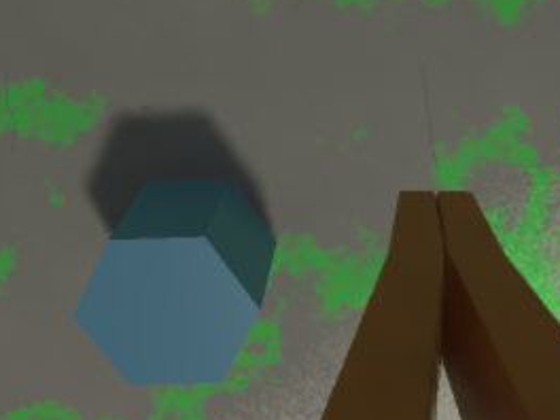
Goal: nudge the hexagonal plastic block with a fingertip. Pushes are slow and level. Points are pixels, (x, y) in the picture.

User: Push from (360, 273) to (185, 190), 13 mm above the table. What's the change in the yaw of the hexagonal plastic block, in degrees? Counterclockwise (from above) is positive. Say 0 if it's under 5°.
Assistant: 51

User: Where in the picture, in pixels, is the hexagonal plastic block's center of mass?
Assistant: (182, 276)

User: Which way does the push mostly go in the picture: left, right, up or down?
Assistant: left
